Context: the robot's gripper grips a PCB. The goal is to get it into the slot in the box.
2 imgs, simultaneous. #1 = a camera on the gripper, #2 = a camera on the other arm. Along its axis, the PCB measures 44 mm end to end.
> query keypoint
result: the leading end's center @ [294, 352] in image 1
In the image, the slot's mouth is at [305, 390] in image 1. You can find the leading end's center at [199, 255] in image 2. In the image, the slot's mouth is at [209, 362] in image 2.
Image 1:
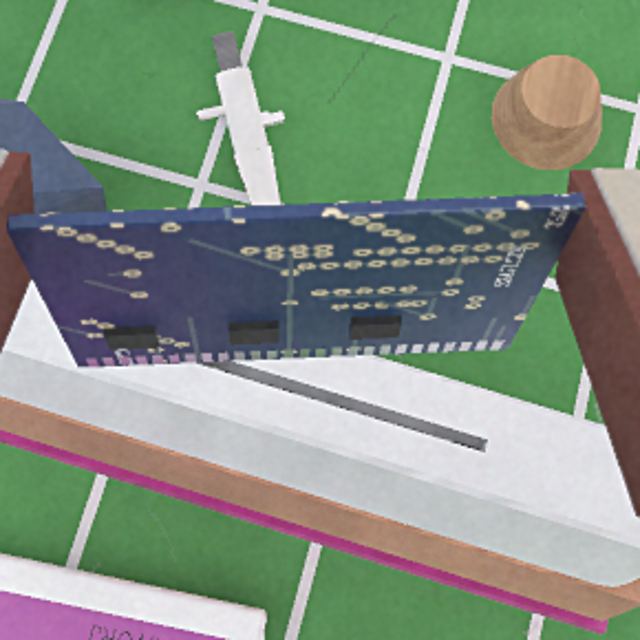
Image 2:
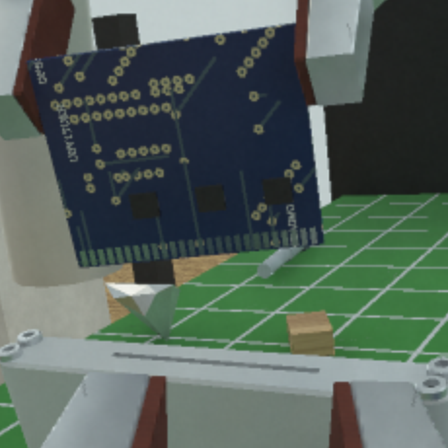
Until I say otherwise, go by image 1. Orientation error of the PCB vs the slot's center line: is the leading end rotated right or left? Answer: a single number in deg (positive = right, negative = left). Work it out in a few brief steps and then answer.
Leading end at [294, 352]
30 mm back along its center line: [297, 265]
If it were straight, that would be at [305, 263]
The difference has a component of 7.3 px left
At about 9.7 px/mm, that's 7.3 / 9.7 = 0.8 mm
Its rear end leans asin(0.8 / 30) = 2° that way, so its leading end points right
So: +2
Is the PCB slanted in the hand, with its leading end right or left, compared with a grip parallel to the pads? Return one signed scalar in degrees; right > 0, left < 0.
0
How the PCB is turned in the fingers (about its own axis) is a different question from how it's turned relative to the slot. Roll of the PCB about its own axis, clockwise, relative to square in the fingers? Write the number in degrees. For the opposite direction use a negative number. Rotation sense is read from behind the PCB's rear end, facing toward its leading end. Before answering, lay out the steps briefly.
Across its leading end, its midline runs from [84, 361] to [501, 343]
Square in the fingers, that would run from [85, 346] to [502, 358]
So it's rolled about 4° counterclockwise
So: -4
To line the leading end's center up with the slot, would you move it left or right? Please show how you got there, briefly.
Leading end at [294, 352], slot at [305, 390]
Gap along the axis ≈ 24.7 mm
Pushed straight in, it lands at [288, 405]
Its miss has a component of 14.5 px left
Scale that way ≈ 6.94 px/mm
Offset = 14.5 / 6.94 = 2.1 mm
So: right
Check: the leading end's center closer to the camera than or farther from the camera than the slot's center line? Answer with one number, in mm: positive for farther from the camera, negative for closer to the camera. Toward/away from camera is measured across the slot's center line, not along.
-2.5
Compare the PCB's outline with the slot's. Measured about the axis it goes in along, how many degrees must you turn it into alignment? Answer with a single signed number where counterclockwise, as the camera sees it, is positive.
-20 degrees
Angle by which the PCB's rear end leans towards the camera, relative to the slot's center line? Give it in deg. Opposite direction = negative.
+1
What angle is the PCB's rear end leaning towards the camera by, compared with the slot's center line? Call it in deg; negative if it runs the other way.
+1
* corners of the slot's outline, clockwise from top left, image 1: [134, 331], [485, 438], [482, 451], [129, 343]
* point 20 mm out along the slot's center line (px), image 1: [311, 347]
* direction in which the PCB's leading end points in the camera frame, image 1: [-0.02, 0.47, 0.88]
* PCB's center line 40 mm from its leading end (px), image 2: [163, 62]
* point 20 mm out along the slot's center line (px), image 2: [191, 280]
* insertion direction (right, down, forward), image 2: [0.17, 0.88, 0.45]
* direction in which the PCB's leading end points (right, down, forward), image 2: [0.15, 0.88, 0.45]
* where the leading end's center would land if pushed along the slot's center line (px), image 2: [221, 356]
